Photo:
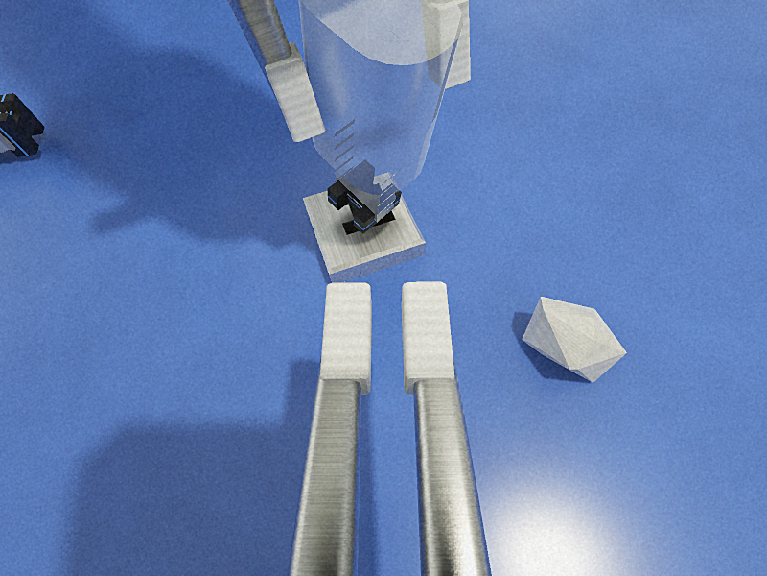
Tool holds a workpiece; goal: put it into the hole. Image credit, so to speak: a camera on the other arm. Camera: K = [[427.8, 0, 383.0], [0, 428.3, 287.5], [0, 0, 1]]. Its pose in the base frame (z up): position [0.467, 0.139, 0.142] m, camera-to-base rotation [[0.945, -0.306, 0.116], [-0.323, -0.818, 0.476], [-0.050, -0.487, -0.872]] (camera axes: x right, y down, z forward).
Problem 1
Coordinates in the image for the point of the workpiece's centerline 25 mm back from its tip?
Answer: [367, 163]

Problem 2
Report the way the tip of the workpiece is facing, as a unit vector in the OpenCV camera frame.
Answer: [-0.09, 0.35, 0.93]

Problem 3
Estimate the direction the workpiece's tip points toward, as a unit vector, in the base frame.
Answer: [-0.08, 0.19, -0.98]

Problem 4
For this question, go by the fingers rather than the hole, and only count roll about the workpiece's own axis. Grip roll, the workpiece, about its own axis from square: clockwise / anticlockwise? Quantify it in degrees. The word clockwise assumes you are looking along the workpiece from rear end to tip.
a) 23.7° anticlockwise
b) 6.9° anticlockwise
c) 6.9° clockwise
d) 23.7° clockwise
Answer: a

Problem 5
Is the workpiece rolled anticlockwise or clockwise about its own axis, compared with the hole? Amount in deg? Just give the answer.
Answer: 25.4° anticlockwise

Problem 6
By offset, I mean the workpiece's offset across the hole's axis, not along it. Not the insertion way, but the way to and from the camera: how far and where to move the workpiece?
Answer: 2.0 mm farther from the camera

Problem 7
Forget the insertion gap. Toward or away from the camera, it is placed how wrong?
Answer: Too much toward the camera

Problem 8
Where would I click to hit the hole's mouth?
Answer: [363, 208]

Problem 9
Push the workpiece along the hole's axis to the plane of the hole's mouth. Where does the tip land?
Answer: [364, 212]

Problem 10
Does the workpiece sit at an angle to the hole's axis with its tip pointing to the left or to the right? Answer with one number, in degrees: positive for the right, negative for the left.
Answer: -6.7

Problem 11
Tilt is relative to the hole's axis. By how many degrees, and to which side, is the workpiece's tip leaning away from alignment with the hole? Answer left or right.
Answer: 6.7 degrees, left

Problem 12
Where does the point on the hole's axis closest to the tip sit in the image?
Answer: [362, 200]

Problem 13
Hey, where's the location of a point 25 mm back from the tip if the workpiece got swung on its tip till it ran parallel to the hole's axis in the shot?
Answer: [356, 154]

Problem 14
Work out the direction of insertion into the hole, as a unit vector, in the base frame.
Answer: [0.00, 0.00, -1.00]

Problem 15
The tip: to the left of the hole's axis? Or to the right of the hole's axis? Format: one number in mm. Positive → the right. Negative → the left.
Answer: 0.4

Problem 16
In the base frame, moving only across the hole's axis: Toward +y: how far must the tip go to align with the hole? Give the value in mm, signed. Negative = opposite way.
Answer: 2.0

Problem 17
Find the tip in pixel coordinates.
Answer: [363, 203]

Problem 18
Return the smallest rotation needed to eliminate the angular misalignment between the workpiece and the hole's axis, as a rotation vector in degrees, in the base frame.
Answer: [-11, -5, 0]

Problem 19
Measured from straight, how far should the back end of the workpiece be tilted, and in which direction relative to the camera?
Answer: 9.7°, away from the camera

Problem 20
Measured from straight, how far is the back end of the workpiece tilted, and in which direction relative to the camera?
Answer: 9.7°, toward the camera

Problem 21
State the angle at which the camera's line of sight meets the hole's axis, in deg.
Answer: 40.1
